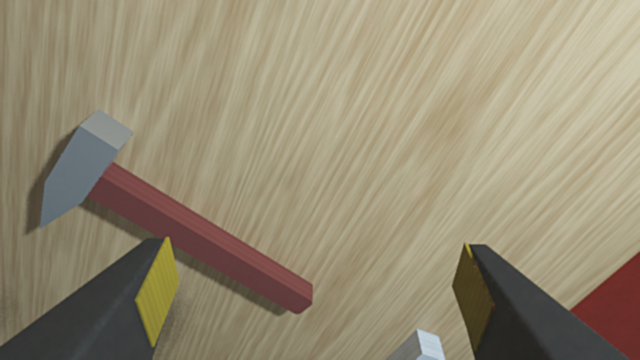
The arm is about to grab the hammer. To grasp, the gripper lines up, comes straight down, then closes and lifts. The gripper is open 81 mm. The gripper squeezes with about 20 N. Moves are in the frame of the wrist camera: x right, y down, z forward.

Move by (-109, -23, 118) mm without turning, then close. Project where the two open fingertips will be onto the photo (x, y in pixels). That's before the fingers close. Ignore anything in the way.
(61, 178) and (200, 181)

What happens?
A finger hits the hammer on the way in.

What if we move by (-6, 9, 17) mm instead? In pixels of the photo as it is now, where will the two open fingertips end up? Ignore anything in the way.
(175, 278) and (420, 282)

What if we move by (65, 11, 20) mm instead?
(390, 279) and (630, 284)

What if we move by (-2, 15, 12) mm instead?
(181, 300) and (437, 305)

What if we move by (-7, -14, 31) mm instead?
(187, 204) and (410, 208)

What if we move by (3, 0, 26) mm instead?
(209, 244) and (438, 248)

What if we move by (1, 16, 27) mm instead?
(205, 288) and (433, 292)

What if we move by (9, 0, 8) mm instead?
(213, 254) and (477, 259)

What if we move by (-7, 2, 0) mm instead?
(150, 267) and (432, 272)
